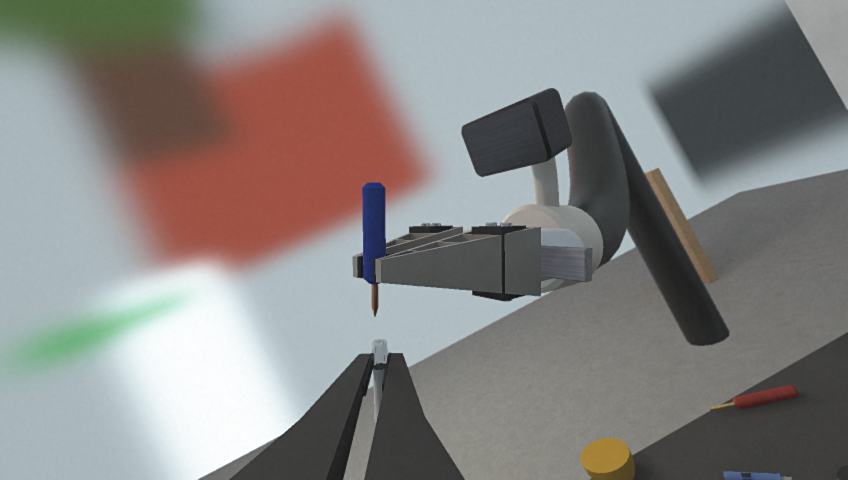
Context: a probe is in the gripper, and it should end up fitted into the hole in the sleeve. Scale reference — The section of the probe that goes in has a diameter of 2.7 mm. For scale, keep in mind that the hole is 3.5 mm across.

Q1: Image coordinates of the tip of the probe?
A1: (375, 316)

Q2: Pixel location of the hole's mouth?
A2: (379, 341)

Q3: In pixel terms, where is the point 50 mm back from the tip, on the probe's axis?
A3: (373, 191)

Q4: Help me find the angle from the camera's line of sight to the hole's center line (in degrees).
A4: 67°

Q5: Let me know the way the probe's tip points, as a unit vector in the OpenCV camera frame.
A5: [-0.01, 0.99, 0.17]

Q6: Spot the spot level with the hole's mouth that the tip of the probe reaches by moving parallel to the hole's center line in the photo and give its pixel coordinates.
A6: (375, 343)

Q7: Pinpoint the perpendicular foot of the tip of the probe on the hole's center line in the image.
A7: (378, 314)

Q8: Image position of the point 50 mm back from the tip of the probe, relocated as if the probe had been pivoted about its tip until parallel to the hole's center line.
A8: (371, 191)

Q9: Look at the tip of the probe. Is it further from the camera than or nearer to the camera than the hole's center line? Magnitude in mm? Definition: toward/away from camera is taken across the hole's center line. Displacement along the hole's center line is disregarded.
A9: Nearer, 2.1 mm

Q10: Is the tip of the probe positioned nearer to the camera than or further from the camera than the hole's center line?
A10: Nearer

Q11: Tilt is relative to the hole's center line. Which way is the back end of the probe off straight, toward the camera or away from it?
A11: Toward the camera, by 2°.

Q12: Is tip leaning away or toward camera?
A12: away

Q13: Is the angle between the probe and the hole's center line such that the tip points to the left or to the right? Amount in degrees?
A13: Left, 1°

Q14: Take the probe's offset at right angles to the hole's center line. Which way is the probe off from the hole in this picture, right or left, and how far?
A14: Left, 1.5 mm

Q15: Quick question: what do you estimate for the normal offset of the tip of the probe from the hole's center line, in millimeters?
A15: 2.6 mm
